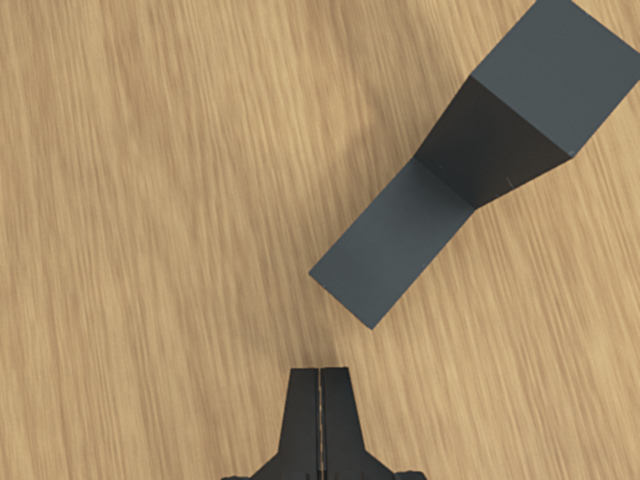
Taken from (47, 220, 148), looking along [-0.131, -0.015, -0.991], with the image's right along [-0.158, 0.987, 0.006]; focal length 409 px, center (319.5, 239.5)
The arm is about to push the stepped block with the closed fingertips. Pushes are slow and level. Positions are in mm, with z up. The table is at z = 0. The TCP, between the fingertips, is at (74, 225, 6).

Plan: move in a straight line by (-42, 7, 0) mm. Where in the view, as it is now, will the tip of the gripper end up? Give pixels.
(358, 258)

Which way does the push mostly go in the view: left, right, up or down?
up

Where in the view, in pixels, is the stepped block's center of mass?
(458, 169)

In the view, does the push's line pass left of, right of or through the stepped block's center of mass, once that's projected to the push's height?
Left of it

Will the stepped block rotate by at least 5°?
Yes.
